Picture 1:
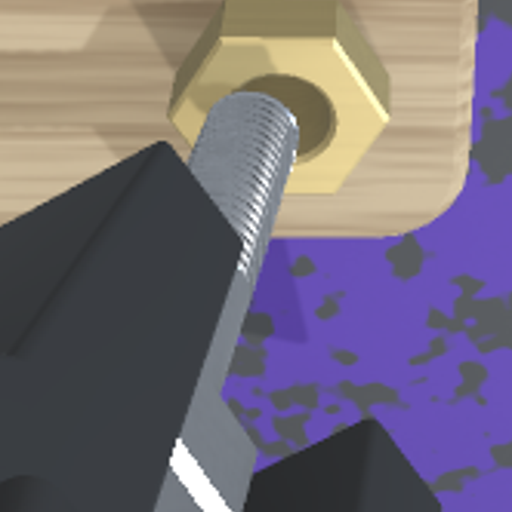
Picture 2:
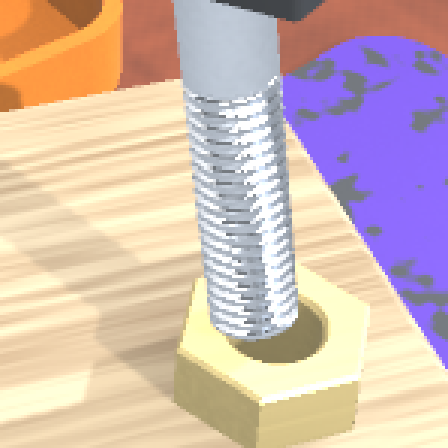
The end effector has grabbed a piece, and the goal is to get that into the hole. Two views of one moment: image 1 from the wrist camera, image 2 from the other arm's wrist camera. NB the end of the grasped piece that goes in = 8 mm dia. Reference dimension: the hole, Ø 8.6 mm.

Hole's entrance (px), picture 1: [279, 121]
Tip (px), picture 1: [252, 132]
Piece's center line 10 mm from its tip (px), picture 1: [230, 191]
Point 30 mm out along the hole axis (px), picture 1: [253, 376]
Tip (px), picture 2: [254, 313]
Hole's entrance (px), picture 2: [275, 325]
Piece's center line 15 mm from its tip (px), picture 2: [240, 169]
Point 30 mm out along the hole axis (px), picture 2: [304, 44]
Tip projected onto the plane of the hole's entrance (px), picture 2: [252, 329]
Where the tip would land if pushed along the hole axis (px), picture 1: [253, 119]
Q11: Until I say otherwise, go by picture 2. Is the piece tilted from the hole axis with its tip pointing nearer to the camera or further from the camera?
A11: Nearer
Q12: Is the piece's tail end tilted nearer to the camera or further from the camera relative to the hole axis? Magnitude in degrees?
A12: 5° further
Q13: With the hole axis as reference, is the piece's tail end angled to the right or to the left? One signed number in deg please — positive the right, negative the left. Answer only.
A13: -9
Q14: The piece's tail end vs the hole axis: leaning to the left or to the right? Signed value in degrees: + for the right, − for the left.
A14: -9
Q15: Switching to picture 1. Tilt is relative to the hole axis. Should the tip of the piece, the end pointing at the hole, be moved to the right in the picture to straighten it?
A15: No
